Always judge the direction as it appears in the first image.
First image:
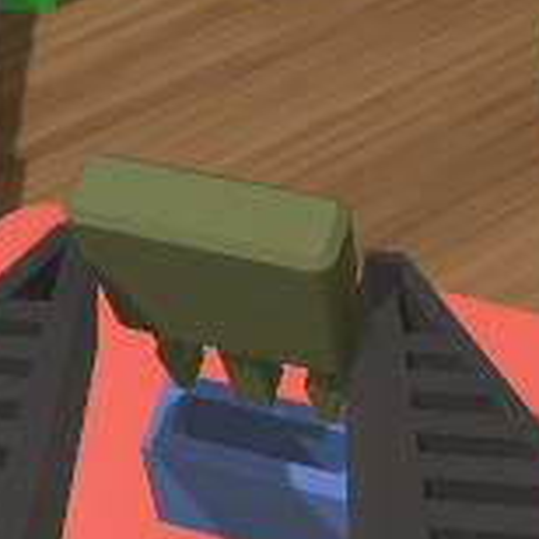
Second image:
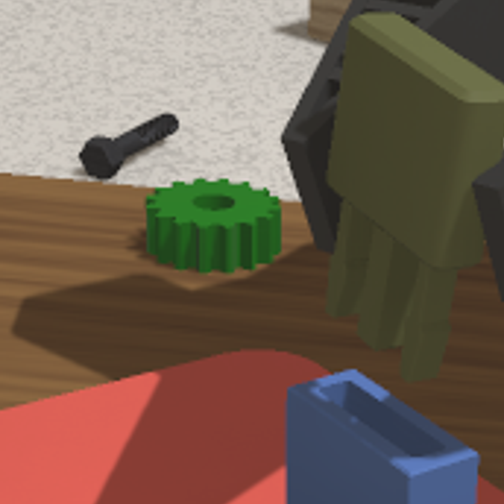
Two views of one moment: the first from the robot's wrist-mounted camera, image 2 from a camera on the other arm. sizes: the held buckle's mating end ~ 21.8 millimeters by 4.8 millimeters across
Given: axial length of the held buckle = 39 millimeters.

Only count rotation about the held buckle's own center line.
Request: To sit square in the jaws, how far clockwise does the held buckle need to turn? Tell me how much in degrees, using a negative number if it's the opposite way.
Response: -14.3

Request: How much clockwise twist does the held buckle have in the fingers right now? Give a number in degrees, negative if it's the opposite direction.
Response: +14.3
